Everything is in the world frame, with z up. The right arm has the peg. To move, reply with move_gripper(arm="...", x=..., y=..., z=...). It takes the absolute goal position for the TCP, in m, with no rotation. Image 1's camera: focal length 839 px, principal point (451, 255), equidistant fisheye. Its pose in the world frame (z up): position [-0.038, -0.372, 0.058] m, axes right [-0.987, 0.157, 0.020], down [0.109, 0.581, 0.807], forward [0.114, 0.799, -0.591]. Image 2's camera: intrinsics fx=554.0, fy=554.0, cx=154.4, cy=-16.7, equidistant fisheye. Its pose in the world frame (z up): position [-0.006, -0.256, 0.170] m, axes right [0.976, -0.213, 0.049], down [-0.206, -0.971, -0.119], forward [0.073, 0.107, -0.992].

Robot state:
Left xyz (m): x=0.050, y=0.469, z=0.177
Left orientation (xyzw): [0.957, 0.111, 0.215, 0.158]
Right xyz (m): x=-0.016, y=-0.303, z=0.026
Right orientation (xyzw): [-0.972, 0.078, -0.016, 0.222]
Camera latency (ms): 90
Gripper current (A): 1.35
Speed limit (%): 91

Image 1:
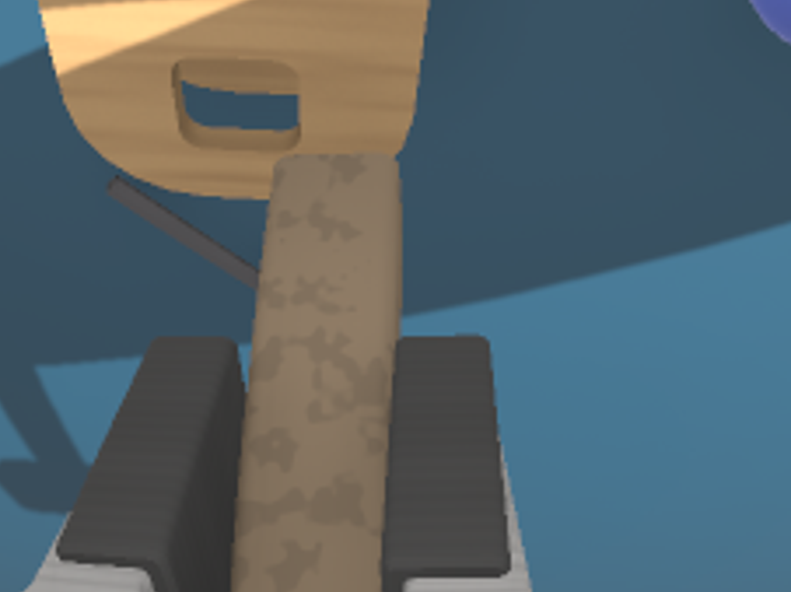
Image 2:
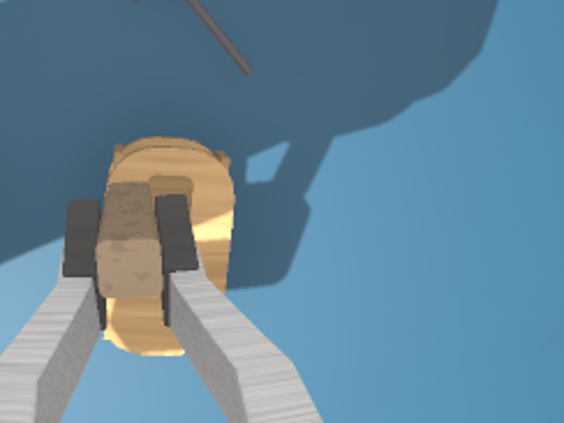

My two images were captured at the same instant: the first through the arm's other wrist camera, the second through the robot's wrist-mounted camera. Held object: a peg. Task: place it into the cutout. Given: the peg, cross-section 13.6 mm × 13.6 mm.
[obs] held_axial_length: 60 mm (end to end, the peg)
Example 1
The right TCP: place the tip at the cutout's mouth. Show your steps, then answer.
Now at x=-0.016, y=-0.303, z=0.026
Move by x=0.013, y=-0.005, z=-0.012
x: -0.016 + 0.013 = -0.003
y: -0.303 - 0.005 = -0.308
z: 0.026 - 0.012 = 0.014
Answer: move_gripper(arm="right", x=-0.003, y=-0.308, z=0.014)
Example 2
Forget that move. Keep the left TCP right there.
move_gripper(arm="left", x=0.050, y=0.469, z=0.177)
